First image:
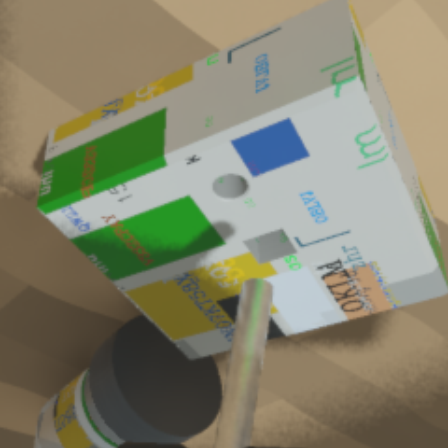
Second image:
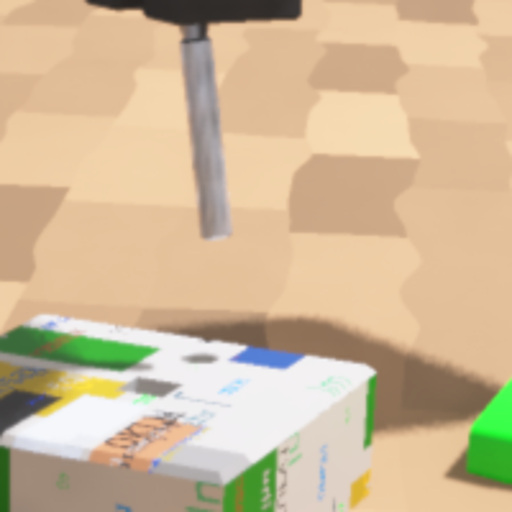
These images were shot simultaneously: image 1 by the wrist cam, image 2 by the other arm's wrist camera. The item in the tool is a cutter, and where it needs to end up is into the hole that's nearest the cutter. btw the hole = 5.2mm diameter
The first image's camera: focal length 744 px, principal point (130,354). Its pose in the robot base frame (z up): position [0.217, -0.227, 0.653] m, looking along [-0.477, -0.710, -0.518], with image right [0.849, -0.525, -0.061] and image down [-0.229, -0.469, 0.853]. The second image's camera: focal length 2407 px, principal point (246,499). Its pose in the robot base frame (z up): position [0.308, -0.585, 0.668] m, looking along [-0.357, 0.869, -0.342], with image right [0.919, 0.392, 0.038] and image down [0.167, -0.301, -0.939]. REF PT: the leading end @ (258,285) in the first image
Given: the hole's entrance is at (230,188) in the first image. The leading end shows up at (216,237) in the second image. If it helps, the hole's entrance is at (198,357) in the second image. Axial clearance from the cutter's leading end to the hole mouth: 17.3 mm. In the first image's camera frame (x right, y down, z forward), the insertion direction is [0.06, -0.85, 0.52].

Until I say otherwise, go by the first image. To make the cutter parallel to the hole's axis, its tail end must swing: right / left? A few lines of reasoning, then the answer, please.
Leading end at (258,285)
20 mm back along its center line: (236,418)
If it were straight, that would be at (262,417)
The difference has a component of 26.5 px left
At about 8.27 px/mm, that's 26.5 / 8.27 = 3.2 mm
Its tail end leans asin(3.2 / 20) = 9° that way, so its leading end points right
Final answer: Right
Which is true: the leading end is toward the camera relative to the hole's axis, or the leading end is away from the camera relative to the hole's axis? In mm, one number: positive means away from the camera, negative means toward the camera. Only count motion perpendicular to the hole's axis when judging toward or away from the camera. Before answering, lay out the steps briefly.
The first image: leading end at (258,285), hole at (230,188)
The second image: leading end at (216,237), hole at (198,357)
Let g be the gap along the axis, d the offset away from the first image's camera, and s the offset to the right in the first image
s ≈ 3.6 mm
In the first image it looks 13.0 mm out along the axis: 0.72 g + 0.69 d - 0.02 s = 13.0
In the second image it looks 15.7 mm out along the axis: 0.96 g - 0.2 d - 0.21 s = 15.7
Solving: g = 17.3 mm, d = 0.9 mm
Final answer: 0.9
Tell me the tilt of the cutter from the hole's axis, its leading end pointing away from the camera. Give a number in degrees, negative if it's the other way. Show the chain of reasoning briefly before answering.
If it were straight, the cutter would be seen about 53° from end-on
It's seen about 56° from end-on
Its tail end leans 56 - 53 = 3° away from the camera, so its leading end points toward the camera
Final answer: -3
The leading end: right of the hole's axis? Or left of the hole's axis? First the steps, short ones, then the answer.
Leading end at (258,285), hole at (230,188)
Gap along the axis ≈ 17.3 mm
Pushed straight in, it lands at (254,190)
Its miss has a component of 24.8 px right
Scale that way ≈ 6.87 px/mm
Offset = 24.8 / 6.87 = 3.6 mm
Final answer: Right
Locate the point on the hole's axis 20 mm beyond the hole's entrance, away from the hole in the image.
(231,298)
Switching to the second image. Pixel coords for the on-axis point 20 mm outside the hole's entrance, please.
(203,211)
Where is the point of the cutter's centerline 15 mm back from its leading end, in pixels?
(204,122)
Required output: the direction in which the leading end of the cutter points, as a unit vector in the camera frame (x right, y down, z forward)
[0.10, 0.96, 0.26]
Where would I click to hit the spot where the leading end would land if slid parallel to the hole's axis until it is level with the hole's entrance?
(212,364)
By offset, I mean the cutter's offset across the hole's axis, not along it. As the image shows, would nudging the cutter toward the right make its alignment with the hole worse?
Yes
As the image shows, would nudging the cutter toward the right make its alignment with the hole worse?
Yes
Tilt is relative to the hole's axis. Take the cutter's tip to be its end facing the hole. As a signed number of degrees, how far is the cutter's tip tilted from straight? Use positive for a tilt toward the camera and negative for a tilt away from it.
+5°
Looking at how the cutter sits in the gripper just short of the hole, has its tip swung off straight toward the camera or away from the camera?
Its tip has swung 5° toward the camera.
